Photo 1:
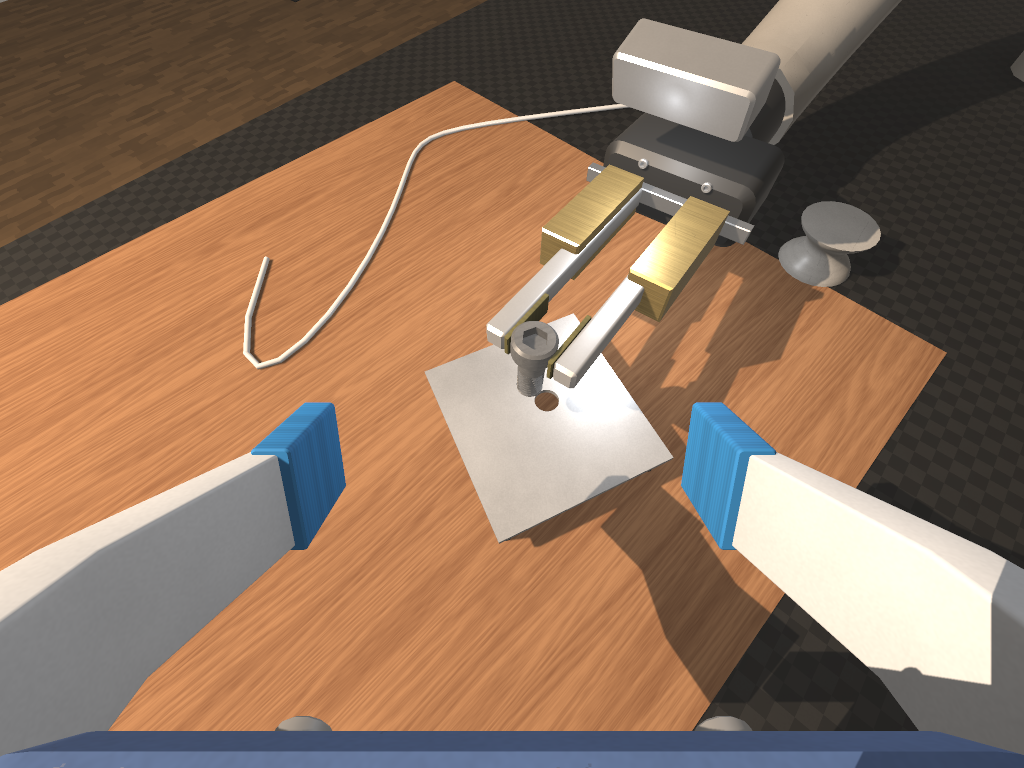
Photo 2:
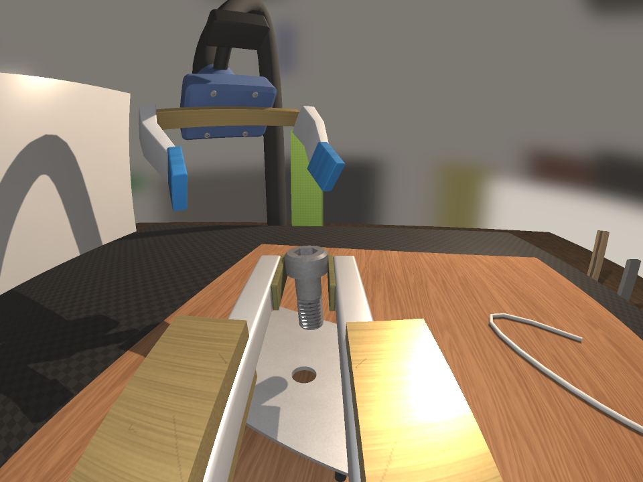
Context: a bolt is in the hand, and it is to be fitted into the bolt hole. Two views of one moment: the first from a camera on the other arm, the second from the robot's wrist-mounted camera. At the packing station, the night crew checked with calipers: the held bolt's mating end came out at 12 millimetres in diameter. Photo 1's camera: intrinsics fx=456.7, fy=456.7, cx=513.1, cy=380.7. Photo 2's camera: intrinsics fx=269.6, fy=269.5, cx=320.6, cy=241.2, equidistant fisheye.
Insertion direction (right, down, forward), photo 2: [0.00, 0.96, 0.28]
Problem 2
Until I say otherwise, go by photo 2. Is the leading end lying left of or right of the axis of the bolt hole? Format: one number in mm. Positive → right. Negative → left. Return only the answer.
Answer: 4
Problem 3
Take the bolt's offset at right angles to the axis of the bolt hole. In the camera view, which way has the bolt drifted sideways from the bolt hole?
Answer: To the right
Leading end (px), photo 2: (311, 323)
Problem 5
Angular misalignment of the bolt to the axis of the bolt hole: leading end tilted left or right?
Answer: Right
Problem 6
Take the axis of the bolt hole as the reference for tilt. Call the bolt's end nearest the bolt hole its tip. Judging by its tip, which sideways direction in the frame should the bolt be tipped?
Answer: Left
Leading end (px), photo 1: (529, 385)
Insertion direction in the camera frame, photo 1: [0.02, 0.51, 0.86]
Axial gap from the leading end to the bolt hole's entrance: 25 mm
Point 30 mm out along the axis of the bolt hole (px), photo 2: (301, 326)
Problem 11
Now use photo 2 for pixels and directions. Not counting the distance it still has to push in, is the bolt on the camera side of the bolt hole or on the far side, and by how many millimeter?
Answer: On the far side, 10 mm.
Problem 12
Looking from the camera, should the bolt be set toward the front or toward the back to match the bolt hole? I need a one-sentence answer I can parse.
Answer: It should be set toward the front.
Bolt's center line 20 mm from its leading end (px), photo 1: (532, 362)
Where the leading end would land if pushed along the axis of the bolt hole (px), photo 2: (312, 361)
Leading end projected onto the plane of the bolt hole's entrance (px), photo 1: (529, 411)
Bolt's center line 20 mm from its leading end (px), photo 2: (308, 287)
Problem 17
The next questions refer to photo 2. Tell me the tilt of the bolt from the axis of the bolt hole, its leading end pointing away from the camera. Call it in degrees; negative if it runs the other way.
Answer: 1.0
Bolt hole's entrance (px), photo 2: (304, 374)
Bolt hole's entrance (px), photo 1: (546, 400)
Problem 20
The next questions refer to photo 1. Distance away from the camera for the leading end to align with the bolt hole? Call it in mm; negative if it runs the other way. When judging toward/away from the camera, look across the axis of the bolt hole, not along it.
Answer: 7
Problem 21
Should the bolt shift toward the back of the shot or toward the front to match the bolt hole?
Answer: Toward the back
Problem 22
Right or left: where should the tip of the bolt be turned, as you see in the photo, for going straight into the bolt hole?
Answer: right
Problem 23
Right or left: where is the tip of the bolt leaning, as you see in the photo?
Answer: left
